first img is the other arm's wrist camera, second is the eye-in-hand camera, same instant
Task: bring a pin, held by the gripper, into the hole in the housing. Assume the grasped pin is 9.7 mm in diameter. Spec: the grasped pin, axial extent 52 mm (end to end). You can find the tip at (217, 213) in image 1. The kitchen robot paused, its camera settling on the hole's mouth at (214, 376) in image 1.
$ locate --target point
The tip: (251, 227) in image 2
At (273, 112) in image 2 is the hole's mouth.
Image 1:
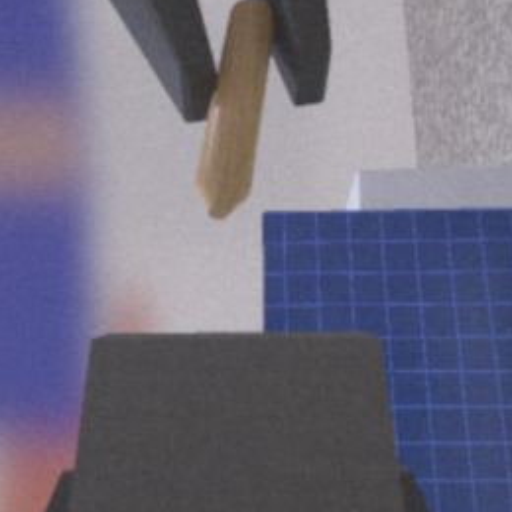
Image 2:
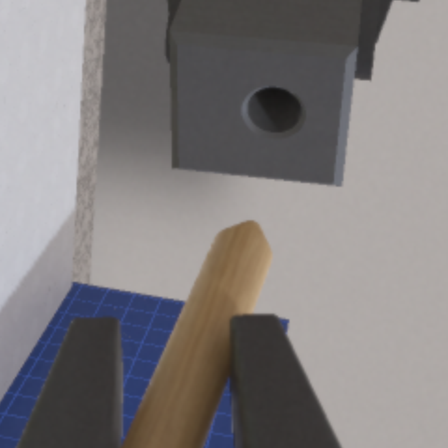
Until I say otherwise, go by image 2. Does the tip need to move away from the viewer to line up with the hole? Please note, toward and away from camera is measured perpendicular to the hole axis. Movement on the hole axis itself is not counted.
no

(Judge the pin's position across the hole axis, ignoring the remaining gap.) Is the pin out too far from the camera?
Yes

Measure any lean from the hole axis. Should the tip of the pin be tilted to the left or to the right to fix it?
The tip should be tilted to the left.

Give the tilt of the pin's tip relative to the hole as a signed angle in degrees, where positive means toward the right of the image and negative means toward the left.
+7°

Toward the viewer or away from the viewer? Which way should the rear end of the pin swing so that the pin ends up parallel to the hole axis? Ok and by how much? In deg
1 degree toward
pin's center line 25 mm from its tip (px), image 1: (236, 108)
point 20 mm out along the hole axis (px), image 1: (216, 255)
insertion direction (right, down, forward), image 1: [0.00, 0.84, -0.54]
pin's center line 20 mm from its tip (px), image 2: (217, 313)
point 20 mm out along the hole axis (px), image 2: (260, 178)
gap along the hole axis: 30 mm
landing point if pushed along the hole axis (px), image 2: (272, 123)
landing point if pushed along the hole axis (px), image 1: (215, 383)
